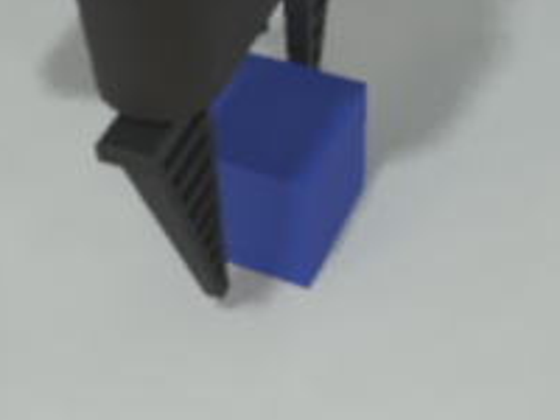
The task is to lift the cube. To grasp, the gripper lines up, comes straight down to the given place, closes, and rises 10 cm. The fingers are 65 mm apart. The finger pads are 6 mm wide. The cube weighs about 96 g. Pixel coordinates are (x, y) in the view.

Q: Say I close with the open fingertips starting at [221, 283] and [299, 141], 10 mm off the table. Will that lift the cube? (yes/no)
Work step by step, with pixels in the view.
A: Way in: clear.
The fingers overlap it by 37 mm from their tips.
Width at the pads: 47 mm
Once gripped, the pads press on it head-on.
Weight: about 96 g
Center of mass: [268, 166], 1 mm horizontally from the middle of where it's gripped
The pads can hold that.
Answer: yes
